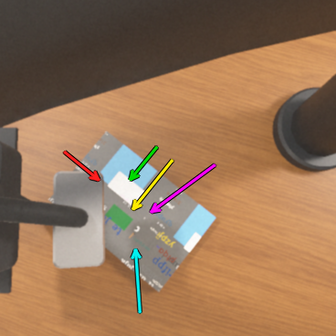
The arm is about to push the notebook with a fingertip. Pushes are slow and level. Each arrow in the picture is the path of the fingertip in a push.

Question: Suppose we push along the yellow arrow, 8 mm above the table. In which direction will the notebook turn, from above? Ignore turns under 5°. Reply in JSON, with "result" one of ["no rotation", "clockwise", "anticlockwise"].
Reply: {"result": "no rotation"}
